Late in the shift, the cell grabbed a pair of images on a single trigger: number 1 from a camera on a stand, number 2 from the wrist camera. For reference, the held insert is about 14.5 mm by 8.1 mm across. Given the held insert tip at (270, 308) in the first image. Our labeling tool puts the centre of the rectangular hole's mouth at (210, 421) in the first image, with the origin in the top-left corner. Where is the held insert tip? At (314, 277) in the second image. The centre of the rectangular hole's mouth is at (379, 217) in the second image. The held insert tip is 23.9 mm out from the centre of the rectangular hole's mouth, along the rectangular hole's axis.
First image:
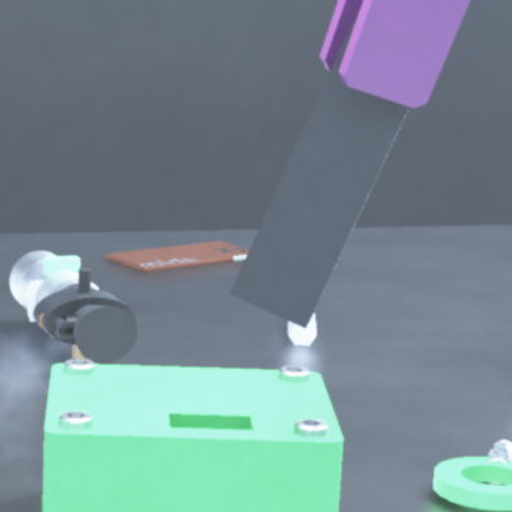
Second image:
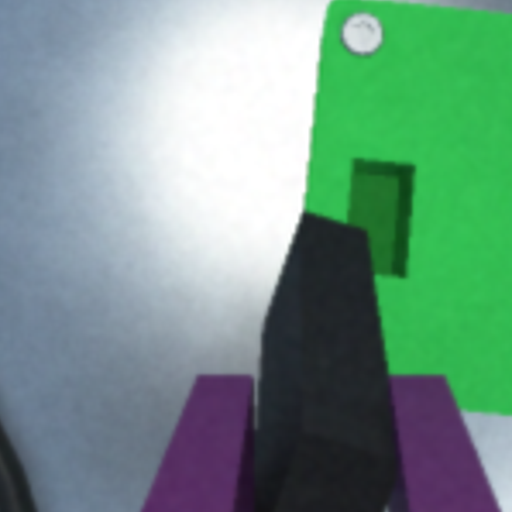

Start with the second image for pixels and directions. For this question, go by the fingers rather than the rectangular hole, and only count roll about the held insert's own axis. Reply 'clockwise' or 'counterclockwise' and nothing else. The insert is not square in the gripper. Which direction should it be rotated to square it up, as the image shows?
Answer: counterclockwise
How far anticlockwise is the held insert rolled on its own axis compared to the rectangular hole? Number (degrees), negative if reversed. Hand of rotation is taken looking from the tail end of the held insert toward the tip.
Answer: -12
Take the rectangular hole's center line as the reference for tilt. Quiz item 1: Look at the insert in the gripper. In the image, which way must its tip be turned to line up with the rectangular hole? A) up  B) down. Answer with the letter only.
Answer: B
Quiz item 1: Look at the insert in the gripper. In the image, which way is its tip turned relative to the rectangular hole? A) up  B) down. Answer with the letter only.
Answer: A
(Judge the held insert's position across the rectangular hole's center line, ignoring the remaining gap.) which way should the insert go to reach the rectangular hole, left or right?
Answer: right
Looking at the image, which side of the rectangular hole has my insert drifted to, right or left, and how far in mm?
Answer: Left, 9.6 mm
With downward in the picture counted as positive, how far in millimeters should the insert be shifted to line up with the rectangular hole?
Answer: -8.0 mm
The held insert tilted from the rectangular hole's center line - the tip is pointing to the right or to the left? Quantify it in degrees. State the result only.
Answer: 1° right
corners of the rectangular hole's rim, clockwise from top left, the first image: (168, 413), (250, 416), (253, 430), (169, 427)
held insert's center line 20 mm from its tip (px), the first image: (317, 204)
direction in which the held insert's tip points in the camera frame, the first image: [-0.39, 0.89, 0.24]
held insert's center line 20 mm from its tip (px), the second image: (317, 350)
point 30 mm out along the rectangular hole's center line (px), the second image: (400, 204)
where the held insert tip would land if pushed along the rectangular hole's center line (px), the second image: (308, 278)
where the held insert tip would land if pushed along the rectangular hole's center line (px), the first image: (262, 437)
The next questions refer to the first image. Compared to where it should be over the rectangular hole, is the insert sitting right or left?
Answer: right
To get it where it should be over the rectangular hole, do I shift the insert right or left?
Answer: left
